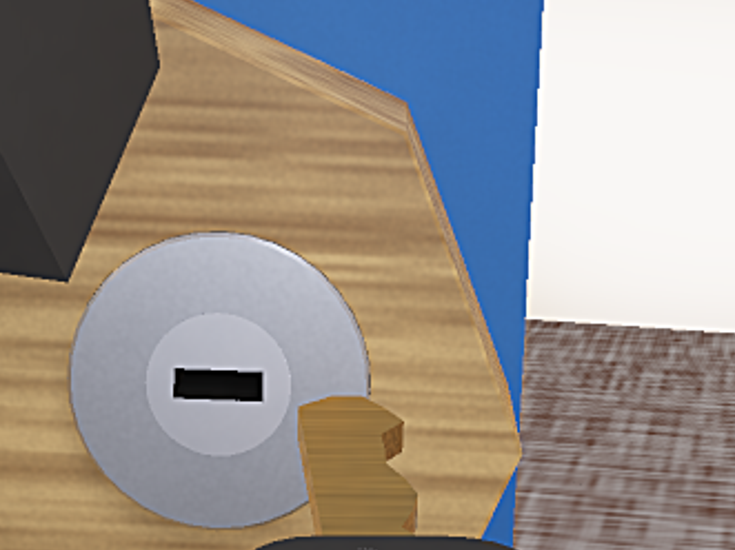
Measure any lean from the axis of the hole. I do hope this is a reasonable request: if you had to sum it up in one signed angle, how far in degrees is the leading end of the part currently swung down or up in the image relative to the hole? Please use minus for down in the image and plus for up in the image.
+7°
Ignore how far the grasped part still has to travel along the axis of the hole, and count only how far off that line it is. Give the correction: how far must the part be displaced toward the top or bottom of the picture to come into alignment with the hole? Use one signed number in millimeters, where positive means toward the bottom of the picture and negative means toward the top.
+5 mm
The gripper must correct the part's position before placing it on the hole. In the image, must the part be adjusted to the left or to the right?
To the left
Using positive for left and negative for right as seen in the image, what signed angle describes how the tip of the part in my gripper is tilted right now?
6°
